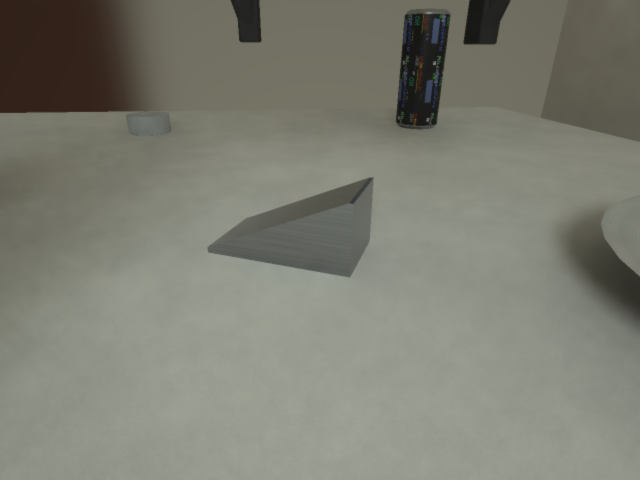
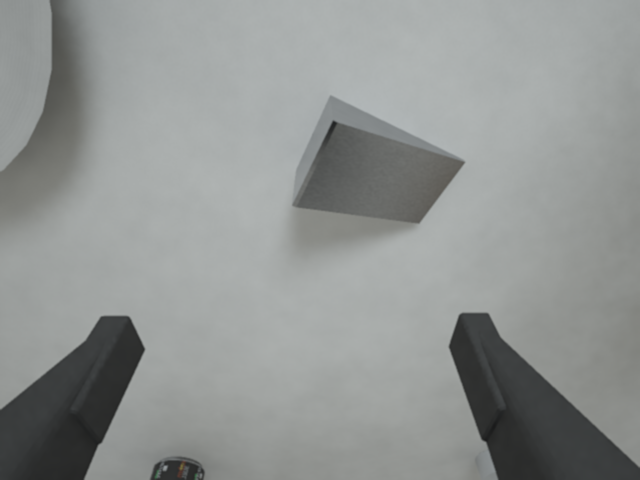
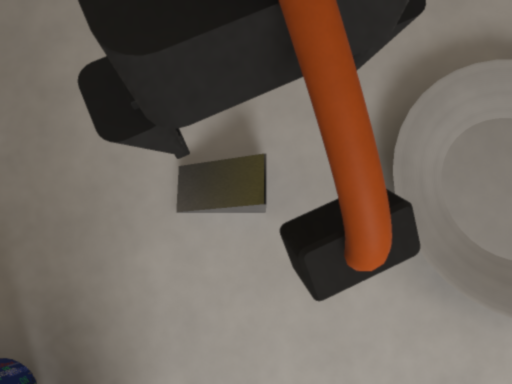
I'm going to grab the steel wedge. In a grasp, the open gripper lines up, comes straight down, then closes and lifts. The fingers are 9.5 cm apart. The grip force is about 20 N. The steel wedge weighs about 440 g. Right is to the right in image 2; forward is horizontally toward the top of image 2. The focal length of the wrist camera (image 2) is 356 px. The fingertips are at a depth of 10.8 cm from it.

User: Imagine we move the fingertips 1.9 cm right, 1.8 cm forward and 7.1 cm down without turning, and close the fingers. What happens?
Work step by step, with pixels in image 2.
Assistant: Open fingertips: [236, 175] and [455, 173]
Their height above the table: 2.3 cm
Way in: clear.
The fingers overlap it by 1.1 cm from their tips.
They meet a corner or a slope.
That's too steep for friction to hold.
Answer: It slips out of the fingers as they lift.

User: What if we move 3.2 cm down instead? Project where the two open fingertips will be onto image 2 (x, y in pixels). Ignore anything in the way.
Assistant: [173, 264] and [426, 262]

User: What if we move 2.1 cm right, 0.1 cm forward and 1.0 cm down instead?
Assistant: [215, 304] and [508, 302]
